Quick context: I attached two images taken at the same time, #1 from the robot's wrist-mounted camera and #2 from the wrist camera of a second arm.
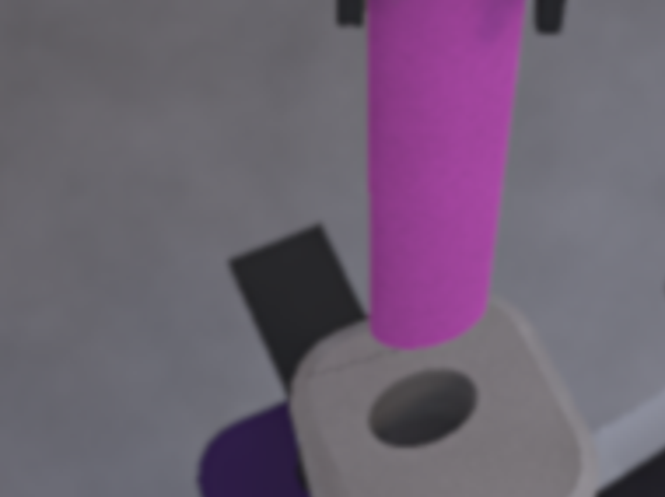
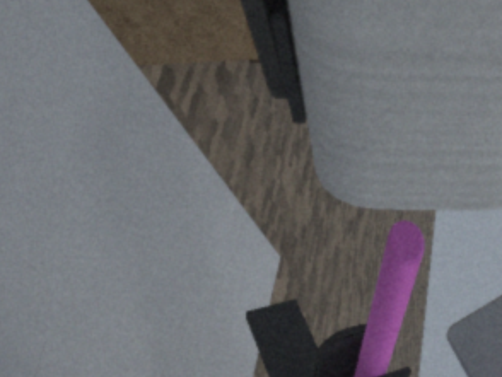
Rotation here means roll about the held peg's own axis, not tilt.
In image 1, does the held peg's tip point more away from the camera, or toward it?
away

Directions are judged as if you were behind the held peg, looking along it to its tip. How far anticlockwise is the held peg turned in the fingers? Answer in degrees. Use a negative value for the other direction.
27
